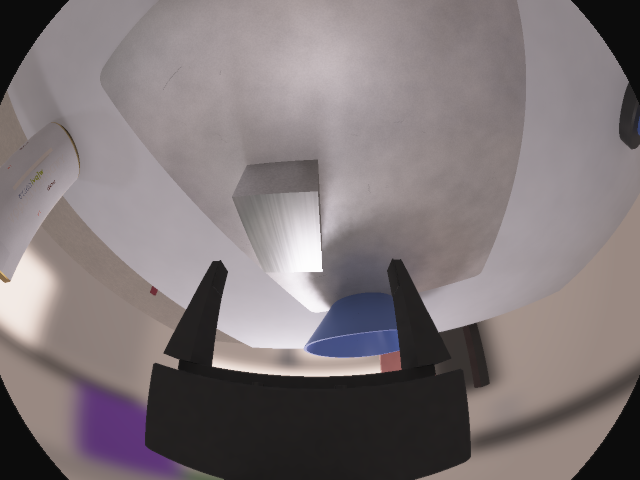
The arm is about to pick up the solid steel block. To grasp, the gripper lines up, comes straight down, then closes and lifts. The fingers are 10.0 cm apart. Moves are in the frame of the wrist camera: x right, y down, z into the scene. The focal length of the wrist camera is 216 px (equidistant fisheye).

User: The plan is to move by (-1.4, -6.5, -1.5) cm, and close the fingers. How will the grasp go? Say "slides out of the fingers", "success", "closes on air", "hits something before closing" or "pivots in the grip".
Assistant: closes on air
